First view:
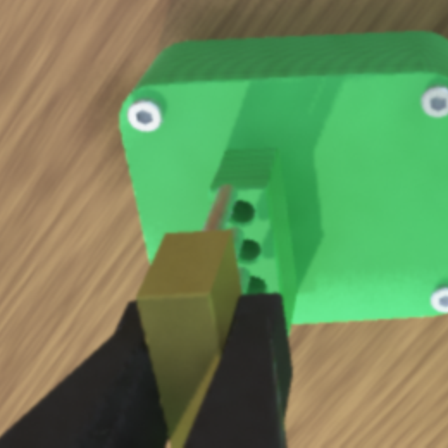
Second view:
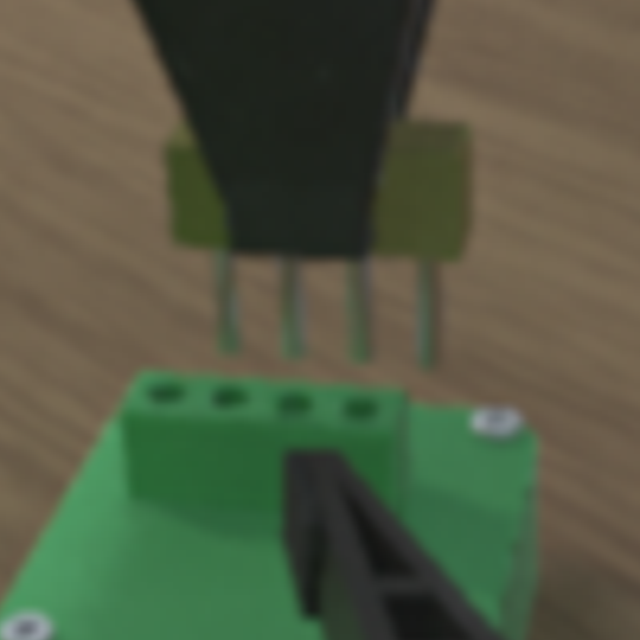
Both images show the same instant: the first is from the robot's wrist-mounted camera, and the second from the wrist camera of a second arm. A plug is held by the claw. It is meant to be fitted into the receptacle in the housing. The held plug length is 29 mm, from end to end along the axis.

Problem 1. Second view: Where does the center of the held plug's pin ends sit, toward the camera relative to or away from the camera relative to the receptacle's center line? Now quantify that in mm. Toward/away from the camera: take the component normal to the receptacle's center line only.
Toward, 2.6 mm
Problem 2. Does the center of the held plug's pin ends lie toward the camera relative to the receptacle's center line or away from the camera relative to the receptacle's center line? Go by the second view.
Toward
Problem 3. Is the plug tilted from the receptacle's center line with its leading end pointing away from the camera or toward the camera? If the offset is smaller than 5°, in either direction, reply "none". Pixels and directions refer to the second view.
none
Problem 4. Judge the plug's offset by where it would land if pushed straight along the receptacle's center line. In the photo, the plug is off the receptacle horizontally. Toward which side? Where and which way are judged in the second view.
The right side
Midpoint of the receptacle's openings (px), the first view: (250, 270)
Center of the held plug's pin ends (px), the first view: (237, 254)
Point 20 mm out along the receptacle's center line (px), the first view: (225, 357)
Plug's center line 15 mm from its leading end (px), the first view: (217, 320)
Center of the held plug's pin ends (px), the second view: (329, 356)
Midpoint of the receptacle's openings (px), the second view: (262, 398)
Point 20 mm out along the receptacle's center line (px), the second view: (250, 249)
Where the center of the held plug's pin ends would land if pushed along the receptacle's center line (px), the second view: (332, 405)
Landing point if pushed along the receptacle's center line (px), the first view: (245, 229)
